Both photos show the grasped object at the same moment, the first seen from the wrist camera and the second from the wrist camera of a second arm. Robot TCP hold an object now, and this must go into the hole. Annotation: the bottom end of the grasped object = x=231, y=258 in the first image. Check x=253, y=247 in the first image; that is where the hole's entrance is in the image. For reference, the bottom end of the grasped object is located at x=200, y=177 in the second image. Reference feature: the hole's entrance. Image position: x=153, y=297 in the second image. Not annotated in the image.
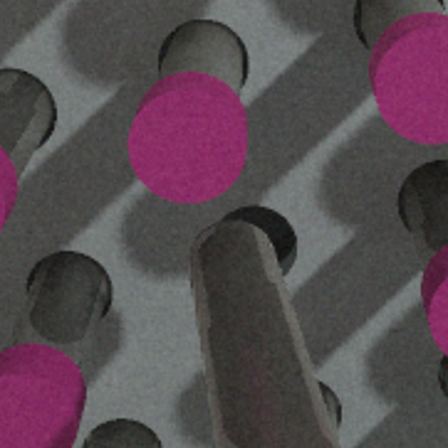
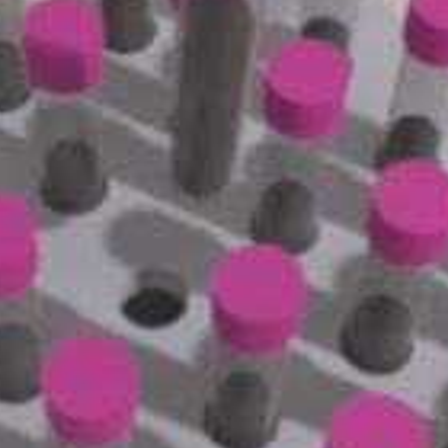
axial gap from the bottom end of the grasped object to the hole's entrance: 28 mm
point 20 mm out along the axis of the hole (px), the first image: x=252, y=299
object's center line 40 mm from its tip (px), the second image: x=219, y=20
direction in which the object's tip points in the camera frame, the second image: [-0.01, 0.43, 0.90]

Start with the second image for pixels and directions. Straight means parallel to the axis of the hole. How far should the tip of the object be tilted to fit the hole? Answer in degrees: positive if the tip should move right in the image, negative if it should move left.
+2°

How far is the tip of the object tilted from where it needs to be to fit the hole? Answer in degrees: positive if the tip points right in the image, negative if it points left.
-2°
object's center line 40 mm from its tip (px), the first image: x=266, y=404
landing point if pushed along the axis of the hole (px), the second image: x=195, y=273
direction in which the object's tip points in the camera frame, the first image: [-0.12, -0.34, 0.93]

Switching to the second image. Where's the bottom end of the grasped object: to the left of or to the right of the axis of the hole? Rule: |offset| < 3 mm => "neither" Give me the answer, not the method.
right

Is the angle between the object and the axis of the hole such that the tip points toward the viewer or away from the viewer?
away

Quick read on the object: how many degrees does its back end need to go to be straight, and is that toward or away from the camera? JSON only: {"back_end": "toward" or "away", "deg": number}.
{"back_end": "away", "deg": 6}
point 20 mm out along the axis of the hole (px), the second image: x=153, y=232

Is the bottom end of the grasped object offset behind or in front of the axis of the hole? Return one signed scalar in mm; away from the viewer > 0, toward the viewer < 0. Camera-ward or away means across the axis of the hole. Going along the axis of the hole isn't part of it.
5

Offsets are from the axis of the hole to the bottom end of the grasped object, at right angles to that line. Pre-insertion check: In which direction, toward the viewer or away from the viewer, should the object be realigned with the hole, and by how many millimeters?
Toward the viewer, 5 mm
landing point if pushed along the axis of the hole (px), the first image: x=235, y=190

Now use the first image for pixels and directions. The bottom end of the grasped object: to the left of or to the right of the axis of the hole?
left

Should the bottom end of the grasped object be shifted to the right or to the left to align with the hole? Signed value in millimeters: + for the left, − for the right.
-3
